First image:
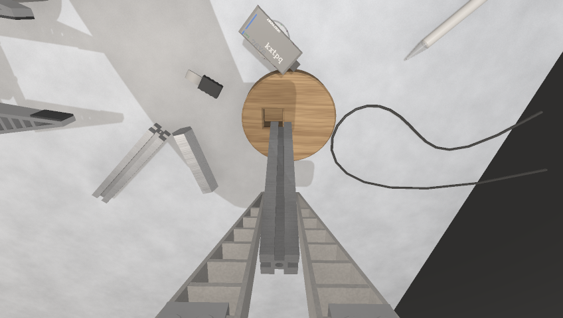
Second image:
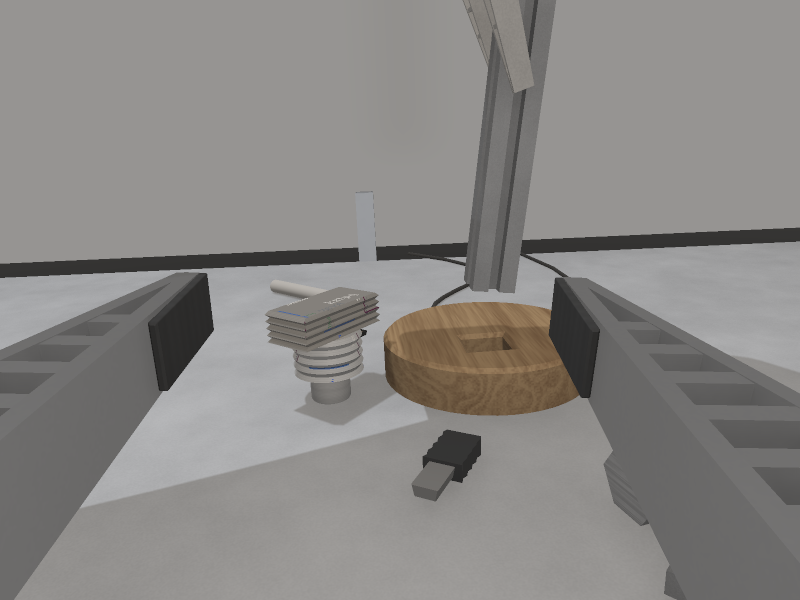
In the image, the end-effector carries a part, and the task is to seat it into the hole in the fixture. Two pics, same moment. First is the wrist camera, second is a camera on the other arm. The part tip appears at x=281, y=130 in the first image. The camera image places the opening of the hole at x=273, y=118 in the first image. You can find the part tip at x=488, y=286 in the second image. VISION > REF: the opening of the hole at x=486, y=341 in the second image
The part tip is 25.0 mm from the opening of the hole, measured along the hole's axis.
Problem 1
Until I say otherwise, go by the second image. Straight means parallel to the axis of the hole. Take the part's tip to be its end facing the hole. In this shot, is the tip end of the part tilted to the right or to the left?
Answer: It's tilted to the left.

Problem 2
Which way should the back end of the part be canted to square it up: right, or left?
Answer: It should be canted left.

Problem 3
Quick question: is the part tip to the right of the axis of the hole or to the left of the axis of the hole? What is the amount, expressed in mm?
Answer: 0.7 mm right

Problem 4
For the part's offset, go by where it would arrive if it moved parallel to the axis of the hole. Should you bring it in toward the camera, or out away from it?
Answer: In toward the camera
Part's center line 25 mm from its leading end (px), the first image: x=280, y=144
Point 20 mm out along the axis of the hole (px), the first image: x=273, y=126
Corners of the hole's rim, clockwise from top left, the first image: x=263, y=109, x=283, y=109, x=282, y=127, x=263, y=127
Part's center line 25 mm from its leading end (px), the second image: x=495, y=234
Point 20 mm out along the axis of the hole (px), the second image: x=486, y=301
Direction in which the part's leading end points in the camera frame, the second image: [-0.08, 0.96, 0.28]
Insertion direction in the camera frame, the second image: [0.04, 0.96, 0.28]
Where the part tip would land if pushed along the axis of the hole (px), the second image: x=488, y=335
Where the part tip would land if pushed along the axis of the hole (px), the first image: x=280, y=121

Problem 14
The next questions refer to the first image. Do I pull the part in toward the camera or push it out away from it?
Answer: Pull it in toward the camera, 2.7 mm.

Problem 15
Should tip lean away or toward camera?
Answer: away

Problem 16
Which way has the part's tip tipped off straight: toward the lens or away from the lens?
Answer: Toward the lens, by 7°.
